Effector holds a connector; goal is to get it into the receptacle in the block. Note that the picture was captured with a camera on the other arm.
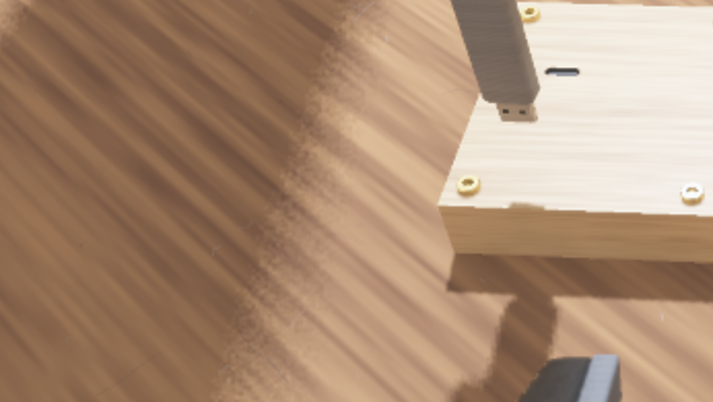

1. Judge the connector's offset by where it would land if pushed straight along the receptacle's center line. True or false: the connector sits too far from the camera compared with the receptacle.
False
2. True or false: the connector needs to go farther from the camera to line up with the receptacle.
True
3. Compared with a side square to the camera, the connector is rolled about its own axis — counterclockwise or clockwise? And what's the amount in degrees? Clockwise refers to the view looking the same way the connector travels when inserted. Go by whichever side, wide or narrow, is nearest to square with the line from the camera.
Clockwise, 29°
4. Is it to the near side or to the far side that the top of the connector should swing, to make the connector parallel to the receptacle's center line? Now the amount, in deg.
Near side, 2°
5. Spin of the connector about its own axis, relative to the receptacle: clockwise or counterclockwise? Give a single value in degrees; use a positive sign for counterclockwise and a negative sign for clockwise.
-4
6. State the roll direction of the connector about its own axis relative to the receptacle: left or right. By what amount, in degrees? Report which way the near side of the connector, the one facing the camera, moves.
Left, 4°
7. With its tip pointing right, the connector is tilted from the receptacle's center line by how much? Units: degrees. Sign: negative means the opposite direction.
+2
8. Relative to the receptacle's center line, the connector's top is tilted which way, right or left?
Left
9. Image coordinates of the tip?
(519, 119)
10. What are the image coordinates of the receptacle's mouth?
(562, 71)
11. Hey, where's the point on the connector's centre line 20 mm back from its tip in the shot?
(497, 46)
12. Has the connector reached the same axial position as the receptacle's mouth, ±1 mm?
No
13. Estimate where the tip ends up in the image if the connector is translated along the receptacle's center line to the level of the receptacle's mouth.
(532, 170)
